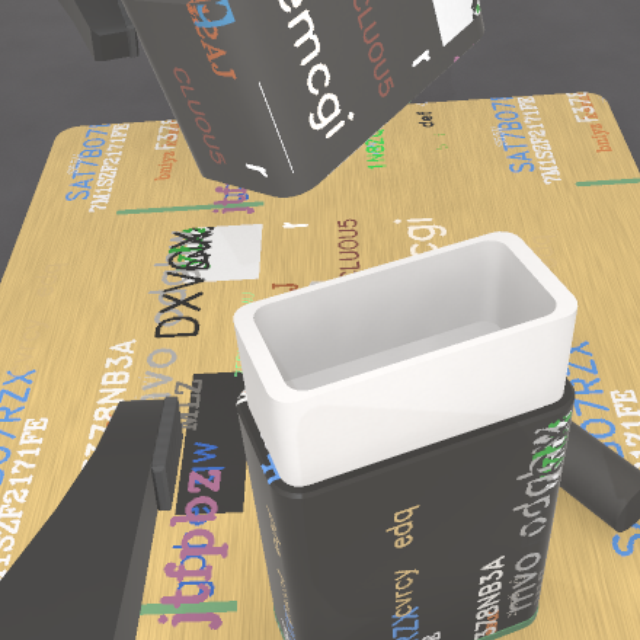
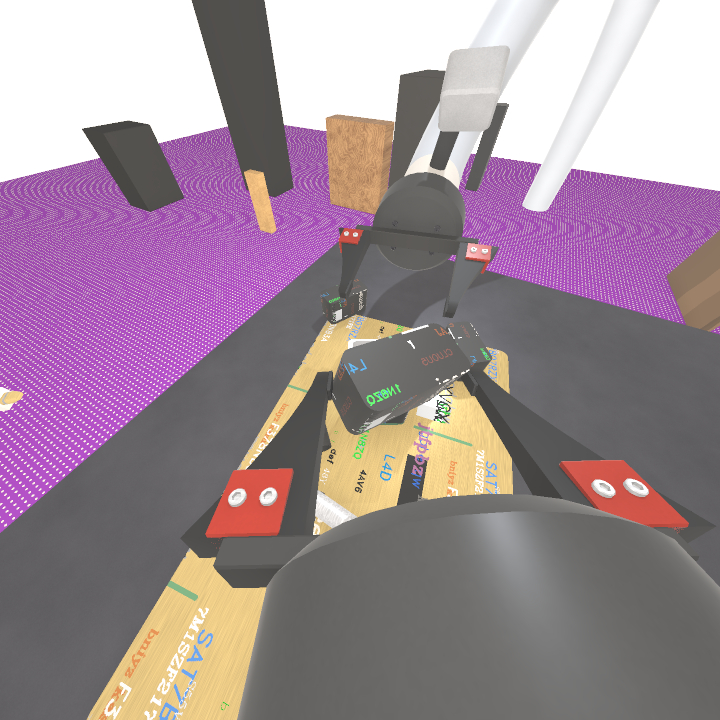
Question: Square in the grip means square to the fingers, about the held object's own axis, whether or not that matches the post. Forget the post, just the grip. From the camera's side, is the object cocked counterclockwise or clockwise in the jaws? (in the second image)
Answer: counterclockwise

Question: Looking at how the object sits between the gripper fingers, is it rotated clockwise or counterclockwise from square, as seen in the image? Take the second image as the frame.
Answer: Counterclockwise

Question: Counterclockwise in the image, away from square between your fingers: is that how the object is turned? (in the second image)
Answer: Yes

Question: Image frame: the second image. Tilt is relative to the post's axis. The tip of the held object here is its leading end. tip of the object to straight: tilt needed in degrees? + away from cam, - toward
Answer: -2°

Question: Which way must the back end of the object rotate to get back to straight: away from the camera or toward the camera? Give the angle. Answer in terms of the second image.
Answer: Away from the camera, 2°

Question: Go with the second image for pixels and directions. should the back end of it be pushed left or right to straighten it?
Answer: left

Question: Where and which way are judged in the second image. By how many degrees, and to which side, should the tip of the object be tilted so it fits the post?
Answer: 13° to the right

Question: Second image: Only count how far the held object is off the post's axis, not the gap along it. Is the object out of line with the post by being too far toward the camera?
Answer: Yes

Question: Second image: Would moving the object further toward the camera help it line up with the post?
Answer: No

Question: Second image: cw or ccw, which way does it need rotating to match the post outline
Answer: cw
